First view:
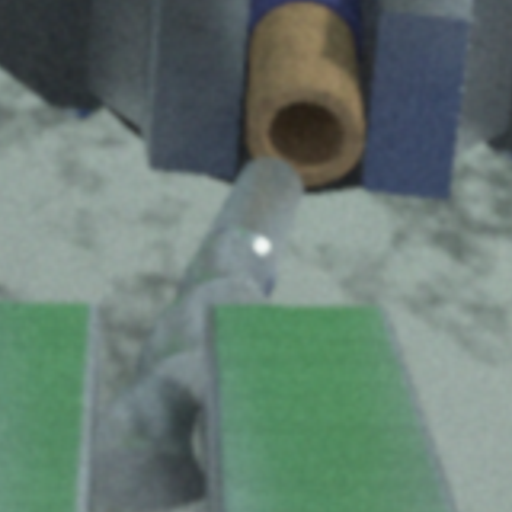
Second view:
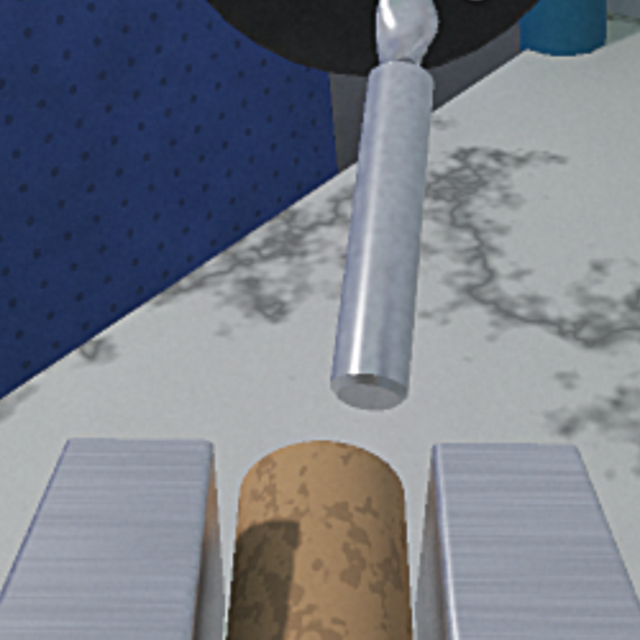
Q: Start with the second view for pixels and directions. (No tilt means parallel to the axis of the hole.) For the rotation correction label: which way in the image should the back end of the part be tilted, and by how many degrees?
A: Left, 6.8°
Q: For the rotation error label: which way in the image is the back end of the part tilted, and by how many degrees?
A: Right, 6.8°
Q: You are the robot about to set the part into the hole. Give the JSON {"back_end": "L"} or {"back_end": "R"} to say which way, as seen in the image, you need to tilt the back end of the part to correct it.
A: {"back_end": "L"}
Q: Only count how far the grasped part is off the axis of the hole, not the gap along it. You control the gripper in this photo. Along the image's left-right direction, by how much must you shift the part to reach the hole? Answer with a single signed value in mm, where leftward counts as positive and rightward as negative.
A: +3.6 mm
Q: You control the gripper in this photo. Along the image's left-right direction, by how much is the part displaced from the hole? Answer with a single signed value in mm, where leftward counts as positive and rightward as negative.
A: -3.6 mm
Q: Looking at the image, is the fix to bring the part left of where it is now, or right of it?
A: The fix is to bring it left.
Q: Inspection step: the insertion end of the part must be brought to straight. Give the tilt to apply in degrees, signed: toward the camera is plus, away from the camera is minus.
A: 21.4°
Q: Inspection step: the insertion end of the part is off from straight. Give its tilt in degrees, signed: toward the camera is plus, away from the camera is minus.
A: -21.4°
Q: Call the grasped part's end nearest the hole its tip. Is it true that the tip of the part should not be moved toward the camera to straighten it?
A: No
